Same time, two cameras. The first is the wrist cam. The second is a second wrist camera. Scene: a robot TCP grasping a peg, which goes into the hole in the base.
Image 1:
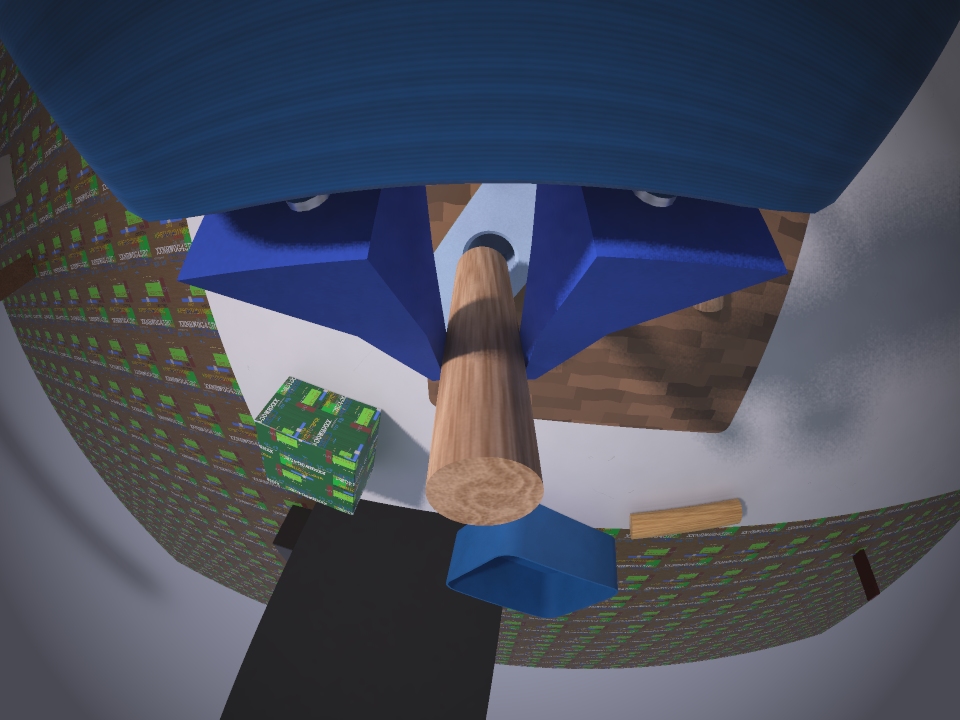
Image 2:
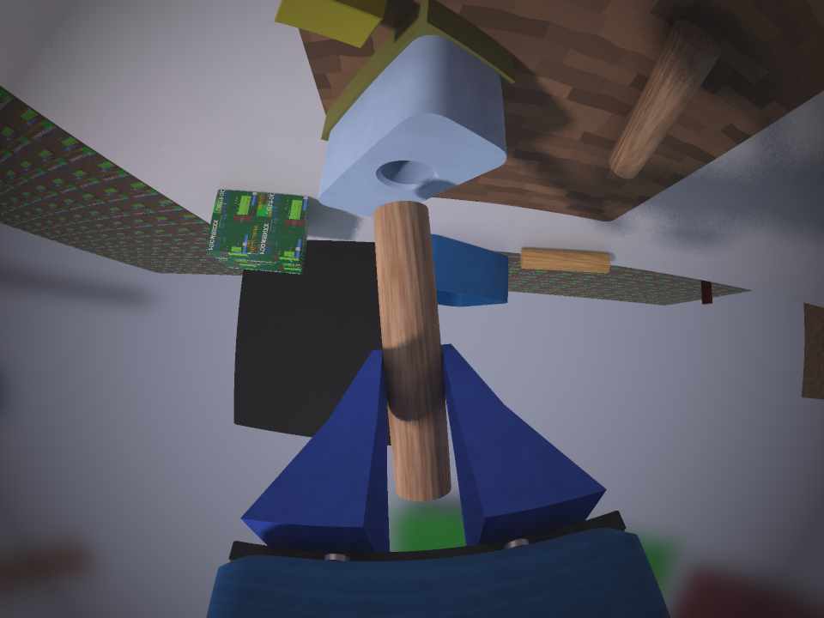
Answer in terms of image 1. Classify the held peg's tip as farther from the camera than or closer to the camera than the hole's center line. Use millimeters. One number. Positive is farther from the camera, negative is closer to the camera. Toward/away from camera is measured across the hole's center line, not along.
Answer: 1.0

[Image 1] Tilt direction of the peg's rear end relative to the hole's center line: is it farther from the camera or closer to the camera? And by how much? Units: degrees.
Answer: Closer, 3 degrees

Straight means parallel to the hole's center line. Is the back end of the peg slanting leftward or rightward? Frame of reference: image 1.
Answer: It slants rightward.

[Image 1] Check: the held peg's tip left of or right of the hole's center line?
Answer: Left
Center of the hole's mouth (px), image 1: [490, 257]
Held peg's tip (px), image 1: [482, 271]
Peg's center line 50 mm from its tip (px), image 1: [482, 327]
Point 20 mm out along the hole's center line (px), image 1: [484, 272]
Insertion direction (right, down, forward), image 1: [0.15, -0.56, 0.82]
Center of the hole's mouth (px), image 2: [407, 176]
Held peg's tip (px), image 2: [400, 212]
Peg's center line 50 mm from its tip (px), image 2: [410, 334]
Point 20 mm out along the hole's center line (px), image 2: [403, 219]
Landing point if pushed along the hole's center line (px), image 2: [403, 176]
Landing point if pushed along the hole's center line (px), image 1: [487, 258]

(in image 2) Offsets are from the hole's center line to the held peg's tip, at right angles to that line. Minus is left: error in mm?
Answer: -1.5 mm
